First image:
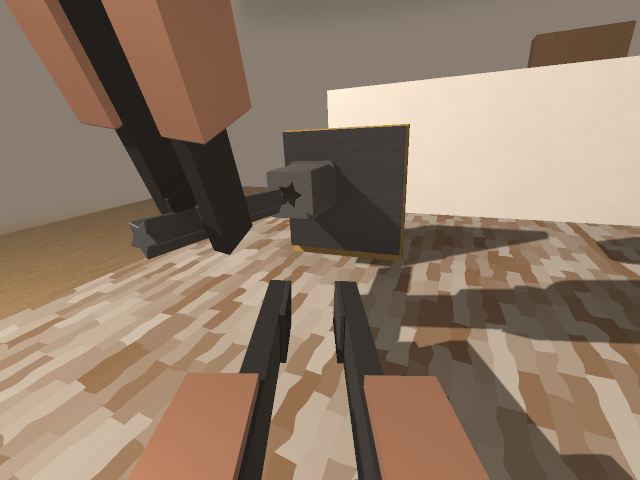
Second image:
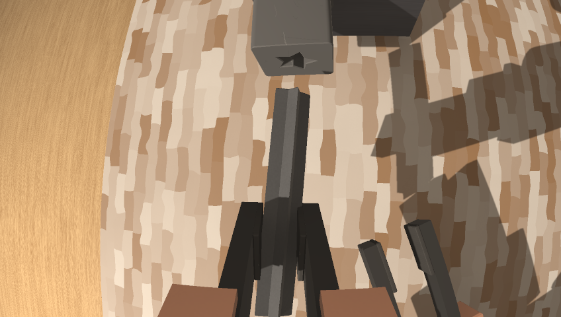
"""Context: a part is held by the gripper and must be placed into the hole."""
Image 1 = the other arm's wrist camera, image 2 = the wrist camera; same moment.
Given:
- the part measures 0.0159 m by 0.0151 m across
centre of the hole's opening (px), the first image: (289, 195)
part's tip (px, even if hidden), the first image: (277, 200)
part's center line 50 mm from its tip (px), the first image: (224, 215)
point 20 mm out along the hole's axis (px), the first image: (275, 201)
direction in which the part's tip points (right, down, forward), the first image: [0.43, -0.26, 0.86]
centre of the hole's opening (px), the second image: (295, 61)
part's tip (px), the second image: (291, 92)
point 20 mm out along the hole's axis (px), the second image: (295, 103)
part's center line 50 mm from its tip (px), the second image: (281, 207)
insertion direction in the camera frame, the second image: [0.01, -0.99, 0.12]
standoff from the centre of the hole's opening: 15.1 mm
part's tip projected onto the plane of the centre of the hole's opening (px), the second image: (291, 61)
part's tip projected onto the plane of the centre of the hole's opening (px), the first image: (287, 195)
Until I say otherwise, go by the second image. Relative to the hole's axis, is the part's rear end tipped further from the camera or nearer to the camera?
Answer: nearer
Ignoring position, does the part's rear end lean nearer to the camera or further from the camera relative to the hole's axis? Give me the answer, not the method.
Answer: nearer
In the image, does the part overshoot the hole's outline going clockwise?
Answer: Yes.
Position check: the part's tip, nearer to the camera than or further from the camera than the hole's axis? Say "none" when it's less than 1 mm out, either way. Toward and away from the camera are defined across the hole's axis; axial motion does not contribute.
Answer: none
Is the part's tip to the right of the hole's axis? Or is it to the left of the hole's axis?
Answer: left
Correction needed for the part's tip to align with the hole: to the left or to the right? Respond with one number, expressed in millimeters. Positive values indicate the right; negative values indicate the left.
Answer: 1.7
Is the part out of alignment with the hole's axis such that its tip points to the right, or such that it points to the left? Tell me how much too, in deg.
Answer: right, 4°
